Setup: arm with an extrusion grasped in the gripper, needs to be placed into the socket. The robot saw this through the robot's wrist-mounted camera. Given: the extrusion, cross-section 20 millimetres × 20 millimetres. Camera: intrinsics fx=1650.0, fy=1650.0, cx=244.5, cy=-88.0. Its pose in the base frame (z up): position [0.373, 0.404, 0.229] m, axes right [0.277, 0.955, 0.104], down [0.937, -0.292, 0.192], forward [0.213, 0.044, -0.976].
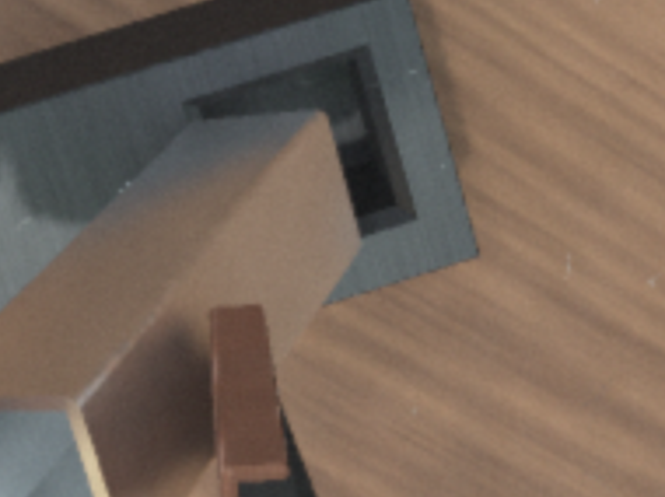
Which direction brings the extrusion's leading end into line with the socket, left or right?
right
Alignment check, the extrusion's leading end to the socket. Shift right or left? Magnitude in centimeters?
0.4 cm right
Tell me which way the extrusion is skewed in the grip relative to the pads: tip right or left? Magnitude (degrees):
27 degrees right
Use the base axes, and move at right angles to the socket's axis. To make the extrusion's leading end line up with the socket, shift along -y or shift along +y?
+y
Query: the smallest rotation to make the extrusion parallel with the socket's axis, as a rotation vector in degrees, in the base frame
[-31, 0, 0]
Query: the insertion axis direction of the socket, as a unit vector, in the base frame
[0.00, 0.00, -1.00]
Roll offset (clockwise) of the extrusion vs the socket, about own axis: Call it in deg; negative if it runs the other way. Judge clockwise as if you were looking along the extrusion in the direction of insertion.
1
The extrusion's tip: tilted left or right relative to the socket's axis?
right
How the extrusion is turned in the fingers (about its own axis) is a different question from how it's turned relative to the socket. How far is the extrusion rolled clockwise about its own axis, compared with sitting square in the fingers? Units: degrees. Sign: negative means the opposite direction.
-15
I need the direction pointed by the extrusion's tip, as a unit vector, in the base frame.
[0.00, 0.51, -0.86]
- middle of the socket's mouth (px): (301, 161)
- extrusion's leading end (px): (274, 186)
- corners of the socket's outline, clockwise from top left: (200, 111), (358, 62), (400, 210), (245, 259)
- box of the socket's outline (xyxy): [200, 62, 400, 259]
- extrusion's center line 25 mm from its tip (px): (191, 284)
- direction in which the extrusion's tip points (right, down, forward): [0.40, -0.31, 0.86]
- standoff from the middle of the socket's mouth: 0.5 cm
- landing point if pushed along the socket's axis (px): (269, 172)
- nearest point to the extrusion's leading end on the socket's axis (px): (307, 175)
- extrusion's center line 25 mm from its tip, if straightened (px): (300, 264)
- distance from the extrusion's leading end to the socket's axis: 0.4 cm
